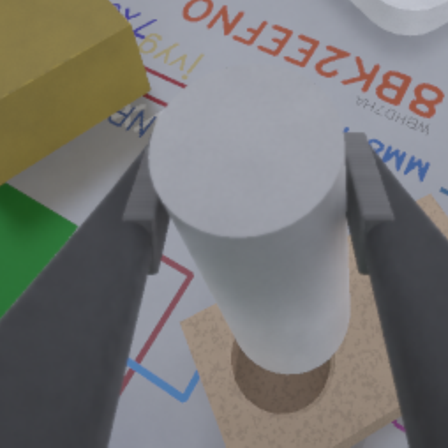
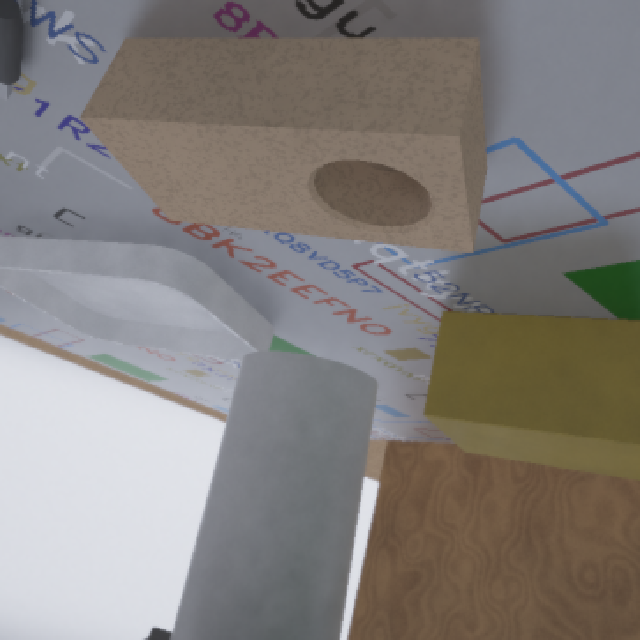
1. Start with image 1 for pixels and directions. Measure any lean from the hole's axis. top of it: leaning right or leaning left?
left
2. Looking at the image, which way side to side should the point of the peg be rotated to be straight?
Left
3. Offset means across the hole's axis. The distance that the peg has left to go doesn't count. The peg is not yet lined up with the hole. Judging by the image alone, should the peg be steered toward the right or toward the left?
Toward the left
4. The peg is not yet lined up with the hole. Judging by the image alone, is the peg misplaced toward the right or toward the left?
Toward the right
